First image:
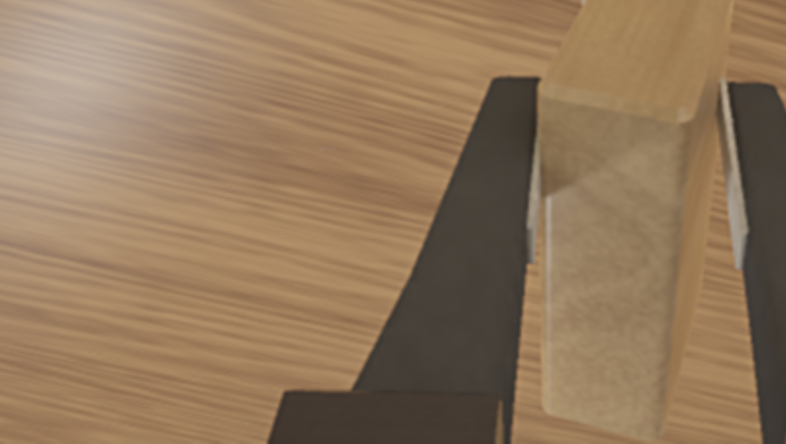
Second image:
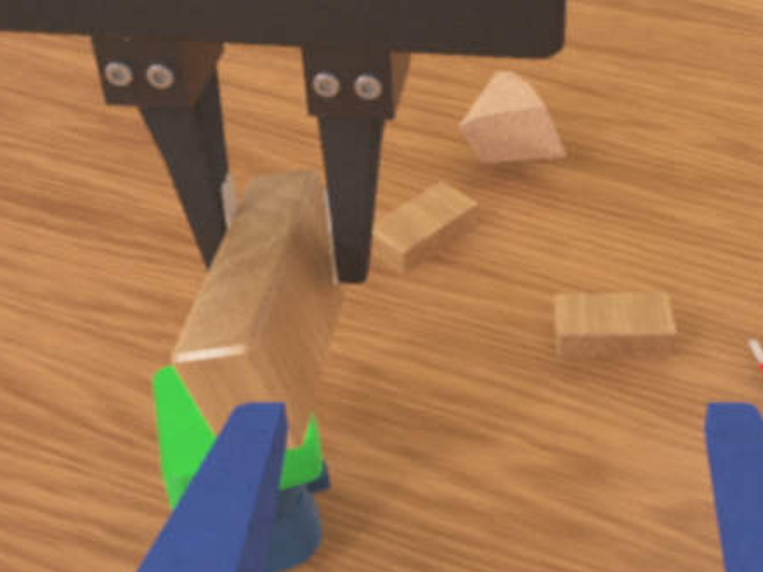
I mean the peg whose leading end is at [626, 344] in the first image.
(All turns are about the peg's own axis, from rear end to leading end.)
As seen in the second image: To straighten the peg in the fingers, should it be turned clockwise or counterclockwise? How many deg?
Clockwise, 15°
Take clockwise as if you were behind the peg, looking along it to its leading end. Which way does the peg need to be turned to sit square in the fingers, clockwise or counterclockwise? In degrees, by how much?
Counterclockwise, 15°
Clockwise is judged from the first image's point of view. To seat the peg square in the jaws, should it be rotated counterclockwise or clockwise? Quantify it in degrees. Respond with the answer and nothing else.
Counterclockwise, 15°
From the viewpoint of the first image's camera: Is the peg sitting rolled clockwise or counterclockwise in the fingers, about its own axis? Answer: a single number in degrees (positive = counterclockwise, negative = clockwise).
-15
